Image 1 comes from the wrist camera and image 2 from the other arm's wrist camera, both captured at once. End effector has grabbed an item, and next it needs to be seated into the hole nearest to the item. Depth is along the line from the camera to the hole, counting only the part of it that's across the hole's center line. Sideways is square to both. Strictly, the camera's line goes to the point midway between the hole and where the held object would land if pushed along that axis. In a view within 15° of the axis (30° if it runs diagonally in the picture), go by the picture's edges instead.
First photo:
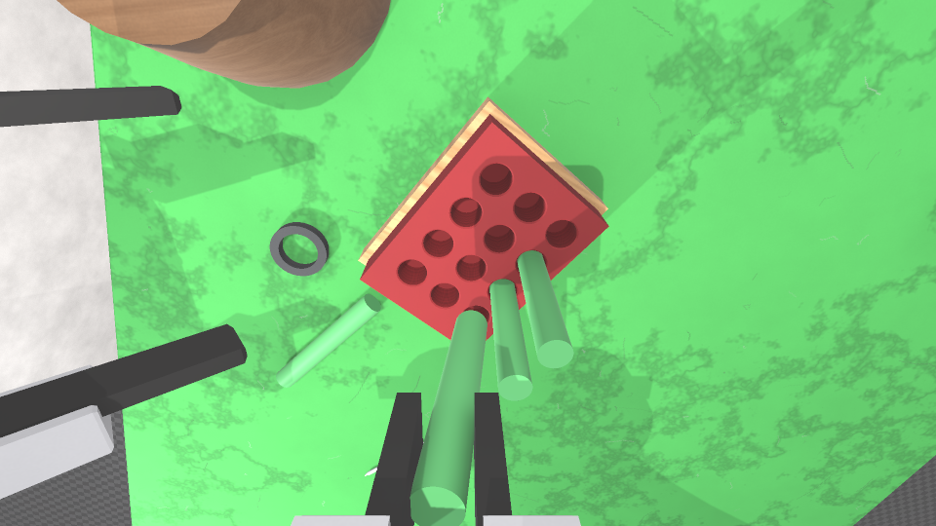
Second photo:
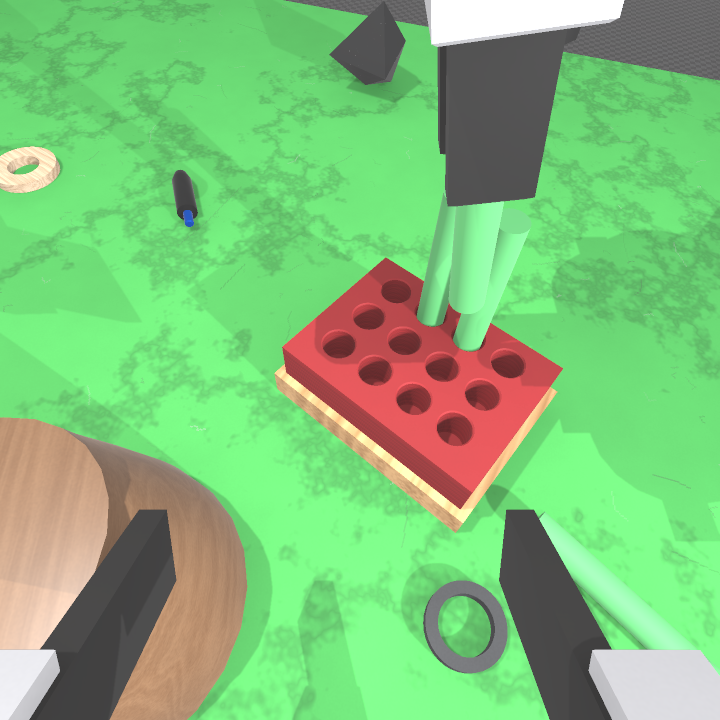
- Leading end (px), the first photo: (471, 324)
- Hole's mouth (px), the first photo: (471, 268)
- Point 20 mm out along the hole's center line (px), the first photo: (471, 289)
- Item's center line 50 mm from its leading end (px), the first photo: (456, 401)
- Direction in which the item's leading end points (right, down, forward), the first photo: [0.09, -0.33, 0.94]
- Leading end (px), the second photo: (466, 298)
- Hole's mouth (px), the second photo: (442, 366)
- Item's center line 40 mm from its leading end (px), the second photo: (477, 220)
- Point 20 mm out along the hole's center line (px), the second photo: (451, 339)
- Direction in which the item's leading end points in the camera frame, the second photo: [0.11, 0.46, 0.88]
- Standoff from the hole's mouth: 46.0 mm
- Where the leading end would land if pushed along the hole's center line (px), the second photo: (443, 367)
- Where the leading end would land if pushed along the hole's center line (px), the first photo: (470, 270)

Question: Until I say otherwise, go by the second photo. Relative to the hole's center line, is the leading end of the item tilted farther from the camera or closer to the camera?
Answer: Farther

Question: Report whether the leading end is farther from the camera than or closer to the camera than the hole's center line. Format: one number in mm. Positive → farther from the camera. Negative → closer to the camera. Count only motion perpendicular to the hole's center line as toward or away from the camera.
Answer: 0.0

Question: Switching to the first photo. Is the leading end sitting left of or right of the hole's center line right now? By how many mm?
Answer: Left, 0.3 mm

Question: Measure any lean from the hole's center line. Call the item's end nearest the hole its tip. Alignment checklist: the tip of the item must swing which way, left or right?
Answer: left
